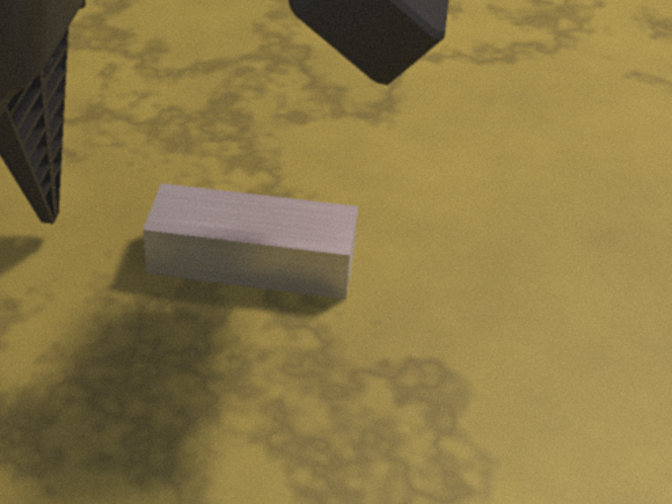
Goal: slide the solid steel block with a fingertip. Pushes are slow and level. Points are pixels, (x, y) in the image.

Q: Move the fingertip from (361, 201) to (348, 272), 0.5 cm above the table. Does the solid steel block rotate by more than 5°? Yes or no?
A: Yes
